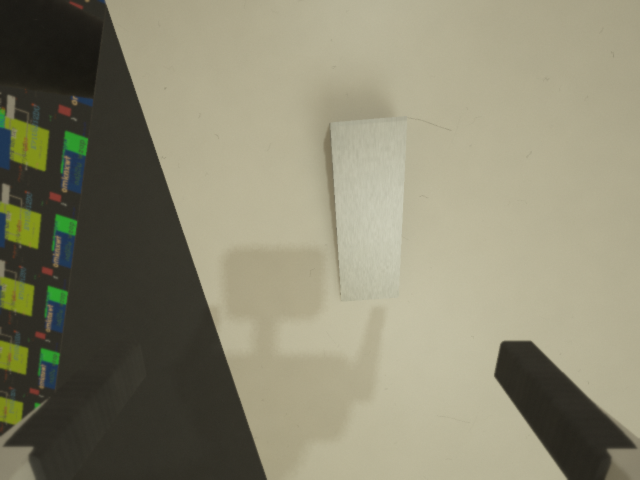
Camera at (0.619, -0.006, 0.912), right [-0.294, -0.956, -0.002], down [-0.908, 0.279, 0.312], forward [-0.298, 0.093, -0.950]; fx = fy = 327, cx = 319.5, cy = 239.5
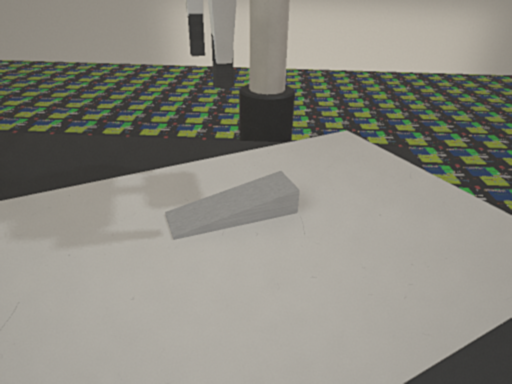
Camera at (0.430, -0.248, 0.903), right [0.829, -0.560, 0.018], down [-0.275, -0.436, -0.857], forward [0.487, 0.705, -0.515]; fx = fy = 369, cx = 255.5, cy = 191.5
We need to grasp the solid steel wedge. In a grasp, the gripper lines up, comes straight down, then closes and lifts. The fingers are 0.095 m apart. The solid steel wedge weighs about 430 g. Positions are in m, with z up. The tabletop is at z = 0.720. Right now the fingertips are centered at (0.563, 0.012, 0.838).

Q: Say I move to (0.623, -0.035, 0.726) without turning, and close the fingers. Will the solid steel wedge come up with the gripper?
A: No.
